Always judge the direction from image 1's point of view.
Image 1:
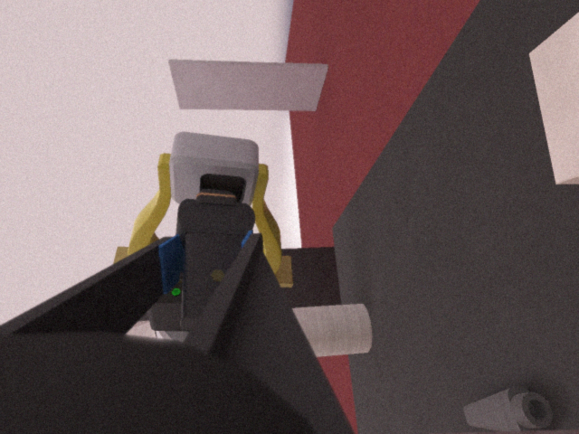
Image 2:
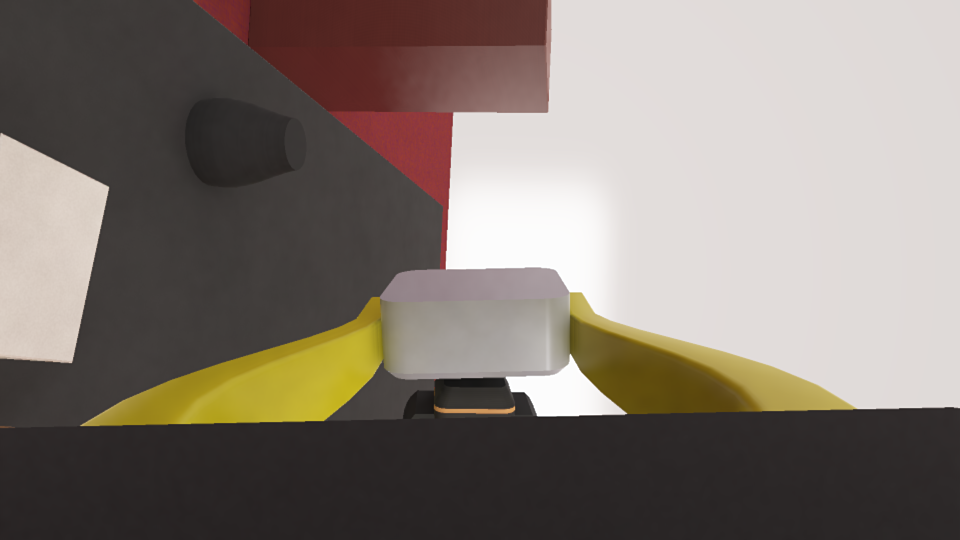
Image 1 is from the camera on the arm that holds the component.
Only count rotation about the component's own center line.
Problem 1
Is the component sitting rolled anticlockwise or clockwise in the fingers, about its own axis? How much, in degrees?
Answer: Clockwise, 19°
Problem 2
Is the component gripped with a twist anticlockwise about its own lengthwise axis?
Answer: No
